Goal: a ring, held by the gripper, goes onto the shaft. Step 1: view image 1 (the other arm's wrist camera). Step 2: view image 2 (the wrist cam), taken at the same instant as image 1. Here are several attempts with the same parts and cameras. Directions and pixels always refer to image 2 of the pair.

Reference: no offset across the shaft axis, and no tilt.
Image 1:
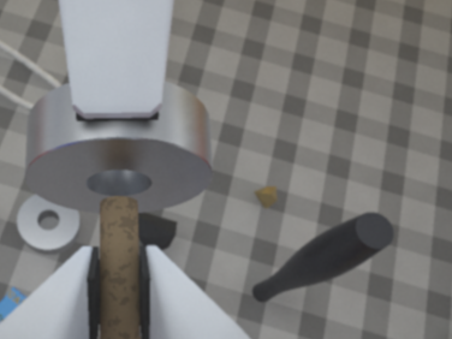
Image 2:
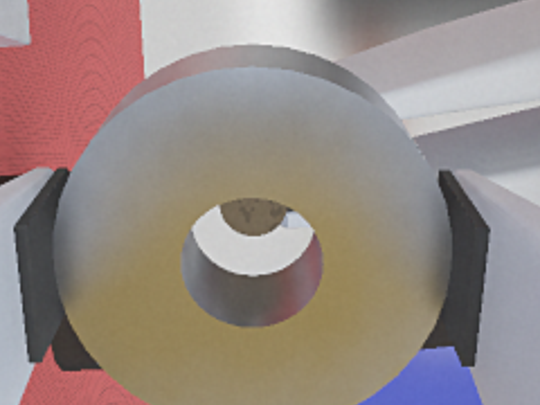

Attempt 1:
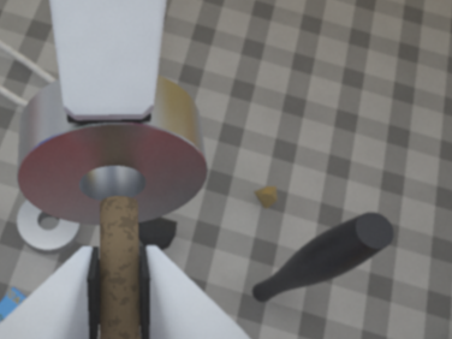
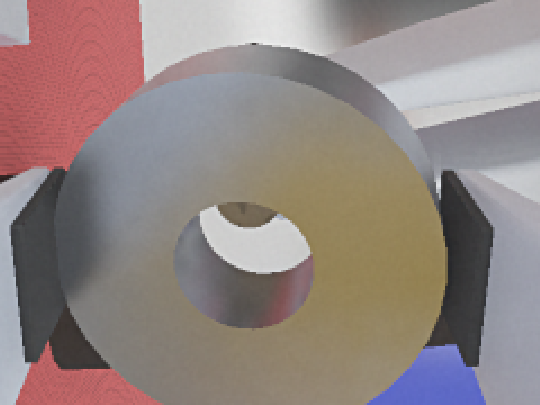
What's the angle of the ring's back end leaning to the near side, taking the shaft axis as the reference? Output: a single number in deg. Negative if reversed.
-2.5
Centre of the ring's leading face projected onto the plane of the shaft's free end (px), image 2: (261, 206)
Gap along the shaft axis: 4.3 mm

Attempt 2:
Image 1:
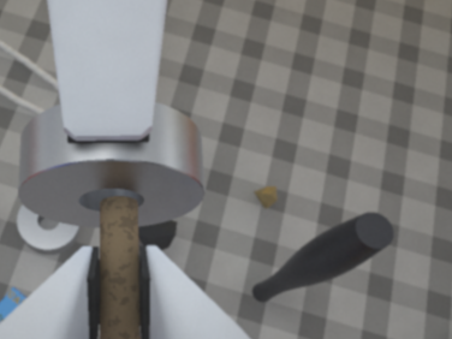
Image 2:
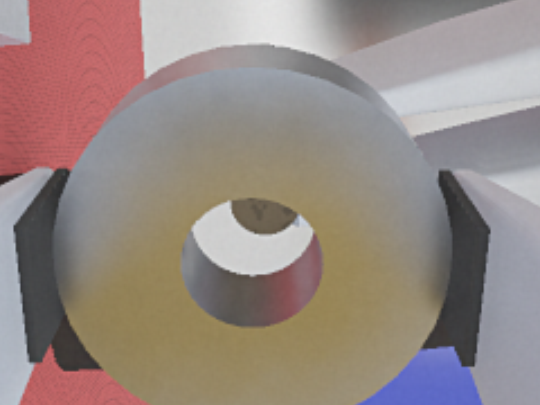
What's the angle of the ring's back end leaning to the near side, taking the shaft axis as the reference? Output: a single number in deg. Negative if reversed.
-0.1
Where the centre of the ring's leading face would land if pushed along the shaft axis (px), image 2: (253, 215)
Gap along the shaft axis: 1.1 mm
